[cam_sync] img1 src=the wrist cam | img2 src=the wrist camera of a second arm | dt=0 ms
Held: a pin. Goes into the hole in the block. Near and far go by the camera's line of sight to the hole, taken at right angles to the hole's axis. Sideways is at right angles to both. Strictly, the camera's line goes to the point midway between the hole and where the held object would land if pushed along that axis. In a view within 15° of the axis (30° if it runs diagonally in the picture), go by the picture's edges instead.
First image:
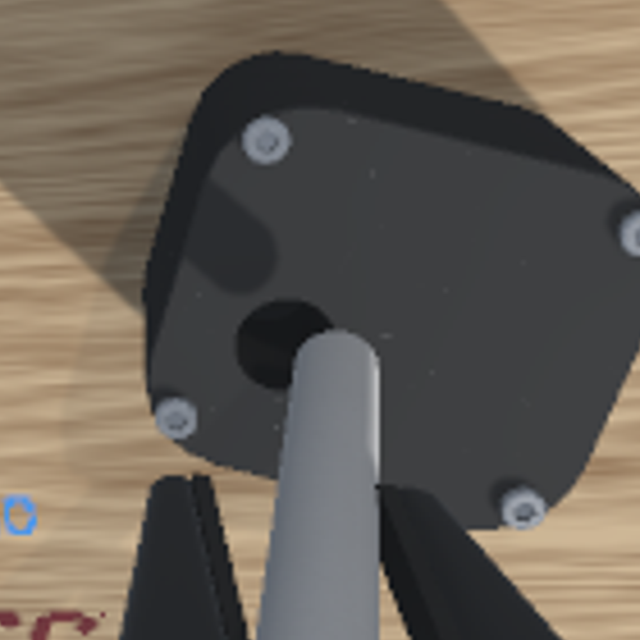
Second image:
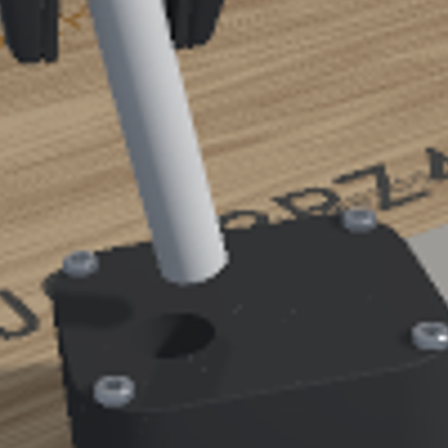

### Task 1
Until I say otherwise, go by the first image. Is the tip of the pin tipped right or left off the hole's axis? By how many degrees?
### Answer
right, 8°
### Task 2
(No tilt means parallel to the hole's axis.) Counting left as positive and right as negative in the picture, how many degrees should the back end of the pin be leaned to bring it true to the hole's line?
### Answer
-8°
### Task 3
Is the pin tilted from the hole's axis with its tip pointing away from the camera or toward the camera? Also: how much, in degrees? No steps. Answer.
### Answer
away, 4°
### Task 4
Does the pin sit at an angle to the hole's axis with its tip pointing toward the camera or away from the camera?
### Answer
away
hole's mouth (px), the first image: [285, 345]
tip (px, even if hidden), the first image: [336, 366]
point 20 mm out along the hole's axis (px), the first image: [303, 411]
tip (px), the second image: [195, 268]
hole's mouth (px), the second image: [171, 334]
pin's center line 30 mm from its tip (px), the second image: [145, 80]
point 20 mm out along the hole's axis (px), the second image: [159, 209]
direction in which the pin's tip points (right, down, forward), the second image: [0.15, 0.80, 0.58]
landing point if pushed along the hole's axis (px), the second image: [200, 322]
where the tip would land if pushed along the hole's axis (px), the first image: [326, 339]
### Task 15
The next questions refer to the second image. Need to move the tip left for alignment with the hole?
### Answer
yes
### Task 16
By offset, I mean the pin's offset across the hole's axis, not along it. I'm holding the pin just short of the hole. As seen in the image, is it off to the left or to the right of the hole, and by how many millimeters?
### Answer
To the right, 4 mm
